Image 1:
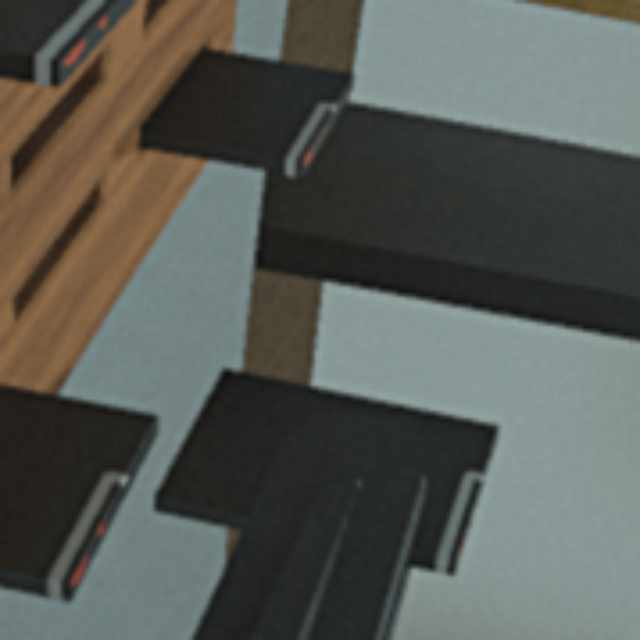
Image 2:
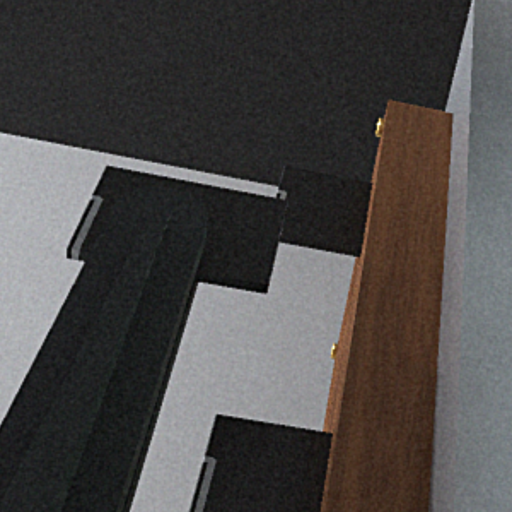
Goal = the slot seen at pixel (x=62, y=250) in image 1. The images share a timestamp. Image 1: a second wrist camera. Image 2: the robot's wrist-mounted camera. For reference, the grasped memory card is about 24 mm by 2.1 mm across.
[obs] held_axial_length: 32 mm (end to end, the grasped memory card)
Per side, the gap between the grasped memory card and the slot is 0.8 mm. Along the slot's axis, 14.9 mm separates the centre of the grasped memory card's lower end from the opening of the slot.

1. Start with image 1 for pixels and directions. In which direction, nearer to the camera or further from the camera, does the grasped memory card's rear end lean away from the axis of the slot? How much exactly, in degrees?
0.3 degrees nearer
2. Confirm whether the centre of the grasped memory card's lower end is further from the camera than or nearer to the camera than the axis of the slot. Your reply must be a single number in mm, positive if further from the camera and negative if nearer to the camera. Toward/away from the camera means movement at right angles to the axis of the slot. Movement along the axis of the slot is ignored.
10
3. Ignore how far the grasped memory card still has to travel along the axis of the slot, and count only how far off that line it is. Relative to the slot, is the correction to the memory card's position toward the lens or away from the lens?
Toward the lens
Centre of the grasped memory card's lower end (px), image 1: (188, 436)
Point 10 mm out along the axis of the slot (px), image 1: (152, 267)
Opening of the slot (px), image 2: (347, 336)
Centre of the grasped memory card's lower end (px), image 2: (278, 245)
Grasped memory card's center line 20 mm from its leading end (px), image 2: (159, 223)
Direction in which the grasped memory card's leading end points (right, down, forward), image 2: [0.97, 0.19, 0.15]
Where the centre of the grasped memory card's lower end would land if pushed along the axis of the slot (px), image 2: (364, 261)
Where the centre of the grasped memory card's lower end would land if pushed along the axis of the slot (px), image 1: (59, 410)
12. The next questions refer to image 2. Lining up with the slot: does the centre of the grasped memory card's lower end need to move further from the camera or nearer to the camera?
Further
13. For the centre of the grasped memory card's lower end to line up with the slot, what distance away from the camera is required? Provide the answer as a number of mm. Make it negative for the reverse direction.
13
